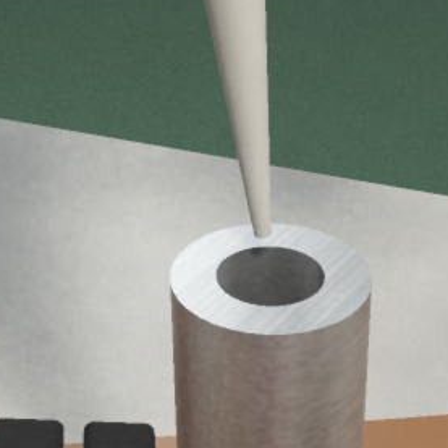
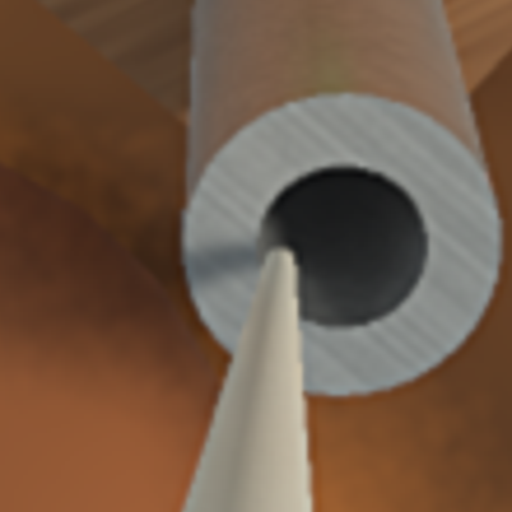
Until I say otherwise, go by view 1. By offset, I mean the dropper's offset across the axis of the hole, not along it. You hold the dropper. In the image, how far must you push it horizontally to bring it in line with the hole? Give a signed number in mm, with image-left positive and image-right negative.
-0.8 mm
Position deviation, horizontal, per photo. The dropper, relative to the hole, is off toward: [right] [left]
Left
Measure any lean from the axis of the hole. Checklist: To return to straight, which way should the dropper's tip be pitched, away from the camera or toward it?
The tip should be pitched 3° away from the camera.
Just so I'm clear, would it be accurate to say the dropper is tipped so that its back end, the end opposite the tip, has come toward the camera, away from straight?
No
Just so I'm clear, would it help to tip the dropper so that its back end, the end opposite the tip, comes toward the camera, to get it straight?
Yes
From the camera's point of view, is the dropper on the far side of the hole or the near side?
The far side
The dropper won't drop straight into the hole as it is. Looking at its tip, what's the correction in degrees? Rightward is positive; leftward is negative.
-6°
